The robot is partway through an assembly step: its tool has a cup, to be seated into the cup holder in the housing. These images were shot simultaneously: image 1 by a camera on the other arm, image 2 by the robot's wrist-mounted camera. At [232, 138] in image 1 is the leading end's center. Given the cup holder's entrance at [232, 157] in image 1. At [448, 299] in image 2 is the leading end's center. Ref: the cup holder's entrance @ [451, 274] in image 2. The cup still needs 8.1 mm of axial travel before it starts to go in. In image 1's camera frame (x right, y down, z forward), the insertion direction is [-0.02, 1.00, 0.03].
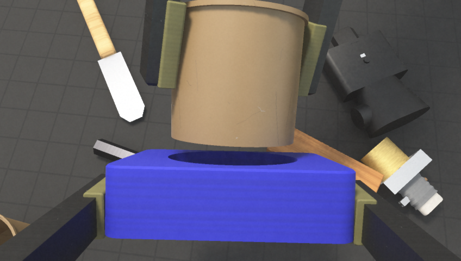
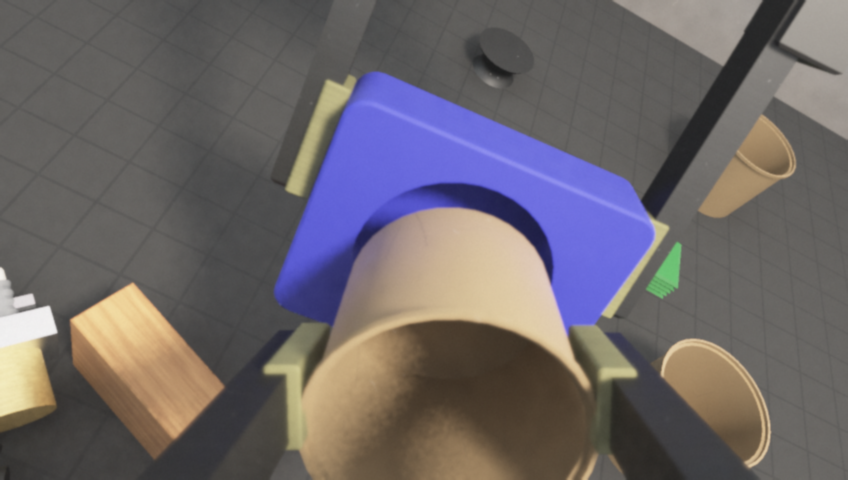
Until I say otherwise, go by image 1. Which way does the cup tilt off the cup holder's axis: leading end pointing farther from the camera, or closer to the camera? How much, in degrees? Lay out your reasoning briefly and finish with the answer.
If it were straight, the cup would be seen about 87° from end-on
It's seen about 84° from end-on
Its tail end leans 87 - 84 = 3° closer to the camera, so its leading end points farther from the camera
=> 3 degrees farther

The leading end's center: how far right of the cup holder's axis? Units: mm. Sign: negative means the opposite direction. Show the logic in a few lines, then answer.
Leading end at [232, 138], cup holder at [232, 157]
Gap along the axis ≈ 8.1 mm
Pushed straight in, it lands at [231, 156]
Its miss has a component of 0.9 px left
Scale that way ≈ 2.25 px/mm
Offset = 0.9 / 2.25 = 0.4 mm
=> -0.4

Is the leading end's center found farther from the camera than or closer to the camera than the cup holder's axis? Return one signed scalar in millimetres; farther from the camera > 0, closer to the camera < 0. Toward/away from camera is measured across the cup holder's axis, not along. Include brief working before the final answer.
Image 1: leading end at [232, 138], cup holder at [232, 157]
Image 2: leading end at [448, 299], cup holder at [451, 274]
Let g be the gap along the axis, d the offset away from image 1's camera, and s the offset to the right in image 1
s ≈ -0.4 mm
In image 1 it looks 8.4 mm out along the axis: 0.99 g + 0.11 d = 8.4
In image 2 it looks 6.8 mm out along the axis: 0.55 g + 0.75 d - 0.36 s = 6.8
Solving: g = 8.2 mm, d = 2.9 mm
=> +2.9
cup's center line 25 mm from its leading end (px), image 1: [235, 82]
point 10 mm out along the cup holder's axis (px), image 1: [233, 134]
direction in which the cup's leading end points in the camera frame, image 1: [-0.05, 0.99, 0.09]
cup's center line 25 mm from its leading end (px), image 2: [447, 356]
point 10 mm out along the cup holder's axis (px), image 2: [451, 295]
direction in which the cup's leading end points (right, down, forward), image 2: [0.03, -0.45, 0.89]
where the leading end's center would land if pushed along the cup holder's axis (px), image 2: [448, 282]
